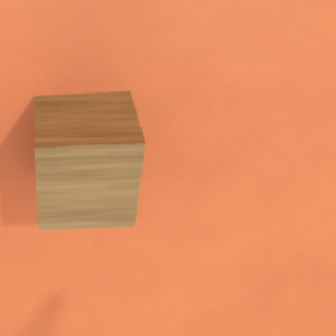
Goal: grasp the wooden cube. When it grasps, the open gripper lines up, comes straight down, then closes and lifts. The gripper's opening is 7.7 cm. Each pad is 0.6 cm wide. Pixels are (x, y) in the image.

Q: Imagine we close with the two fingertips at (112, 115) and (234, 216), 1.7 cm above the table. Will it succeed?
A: No.
